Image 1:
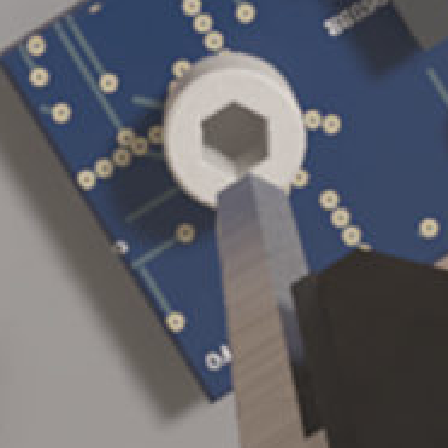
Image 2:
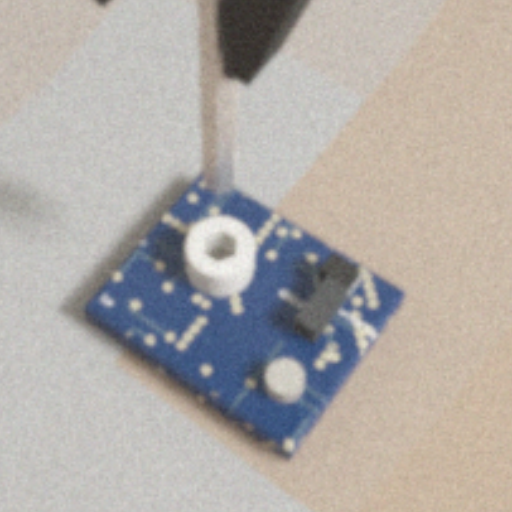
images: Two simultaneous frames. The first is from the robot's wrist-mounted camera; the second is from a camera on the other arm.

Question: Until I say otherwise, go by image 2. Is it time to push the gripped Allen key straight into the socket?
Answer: Yes. It's lined up and straight, so push it straight in.
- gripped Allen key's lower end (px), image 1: [251, 210]
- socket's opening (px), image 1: [234, 140]
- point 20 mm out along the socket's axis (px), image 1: [246, 203]
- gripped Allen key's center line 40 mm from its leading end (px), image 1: [294, 442]
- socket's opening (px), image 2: [219, 245]
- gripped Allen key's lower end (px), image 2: [219, 180]
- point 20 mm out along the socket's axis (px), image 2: [219, 185]
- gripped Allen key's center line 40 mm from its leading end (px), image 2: [218, 14]
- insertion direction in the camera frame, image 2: [0.04, 0.51, 0.86]
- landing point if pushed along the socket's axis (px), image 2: [219, 246]
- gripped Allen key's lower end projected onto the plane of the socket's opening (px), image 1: [237, 141]
